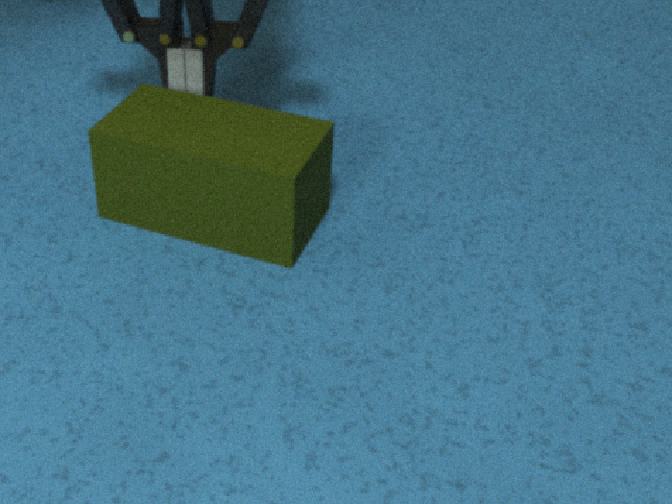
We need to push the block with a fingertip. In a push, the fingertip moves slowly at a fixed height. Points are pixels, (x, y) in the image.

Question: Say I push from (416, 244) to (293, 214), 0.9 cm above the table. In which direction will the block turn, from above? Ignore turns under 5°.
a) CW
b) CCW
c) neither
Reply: c
